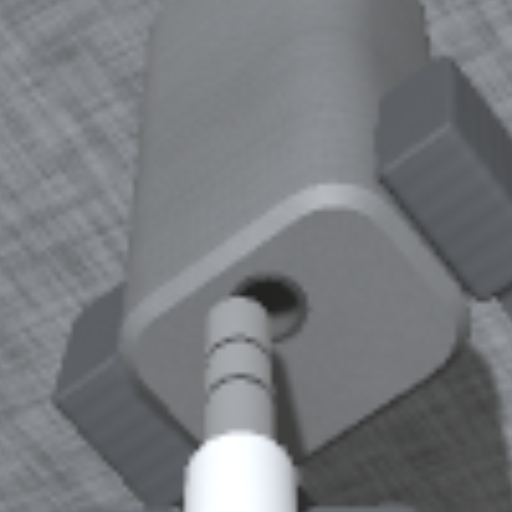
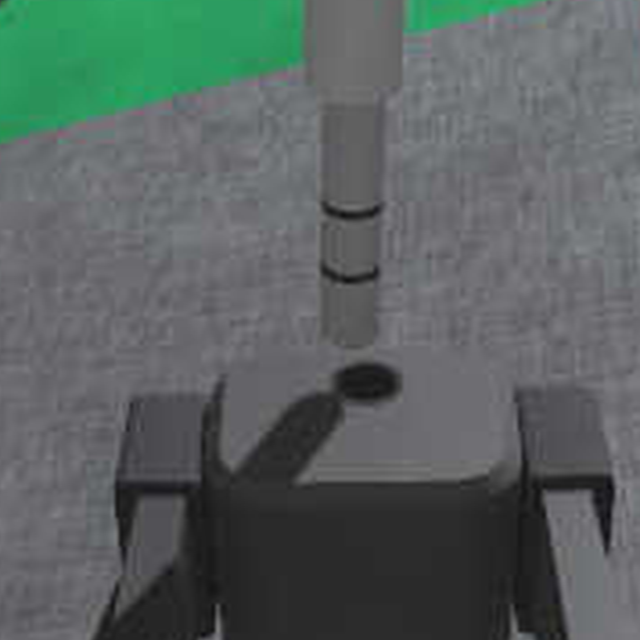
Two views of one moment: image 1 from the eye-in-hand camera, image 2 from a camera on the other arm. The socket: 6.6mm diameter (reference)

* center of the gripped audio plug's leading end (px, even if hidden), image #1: x=238, y=321
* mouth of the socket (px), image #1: x=267, y=308
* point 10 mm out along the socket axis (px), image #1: x=268, y=359
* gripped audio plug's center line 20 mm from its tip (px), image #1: x=239, y=422
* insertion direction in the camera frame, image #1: [0.03, -0.58, 0.81]
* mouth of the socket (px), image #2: x=366, y=383
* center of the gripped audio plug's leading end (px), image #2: x=349, y=337
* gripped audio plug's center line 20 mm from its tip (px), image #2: x=352, y=173
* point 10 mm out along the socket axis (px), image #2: x=365, y=307
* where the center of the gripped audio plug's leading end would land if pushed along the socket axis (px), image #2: x=350, y=369
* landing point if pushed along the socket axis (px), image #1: x=238, y=300
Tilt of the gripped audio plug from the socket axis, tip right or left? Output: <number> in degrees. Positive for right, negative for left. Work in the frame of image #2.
-2
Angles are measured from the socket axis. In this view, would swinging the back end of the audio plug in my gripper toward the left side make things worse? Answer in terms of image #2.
No
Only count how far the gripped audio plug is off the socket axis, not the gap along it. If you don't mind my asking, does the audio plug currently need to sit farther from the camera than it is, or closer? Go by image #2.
closer
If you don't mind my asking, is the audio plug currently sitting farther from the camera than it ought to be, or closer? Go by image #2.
farther
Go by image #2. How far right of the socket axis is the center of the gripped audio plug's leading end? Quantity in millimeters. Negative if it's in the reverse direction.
-1.7
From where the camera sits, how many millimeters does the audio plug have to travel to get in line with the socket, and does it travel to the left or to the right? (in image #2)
1.7 mm, to the right
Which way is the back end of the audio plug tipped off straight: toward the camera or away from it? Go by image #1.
The back end is tipped toward the camera.
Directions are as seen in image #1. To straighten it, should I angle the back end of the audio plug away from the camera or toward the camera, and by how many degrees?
Away from the camera, 2 degrees
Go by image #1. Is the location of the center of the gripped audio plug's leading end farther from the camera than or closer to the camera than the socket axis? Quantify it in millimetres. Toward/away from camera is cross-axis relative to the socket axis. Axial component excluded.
0.9 mm closer
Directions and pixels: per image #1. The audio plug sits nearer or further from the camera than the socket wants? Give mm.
Nearer, 0.9 mm.
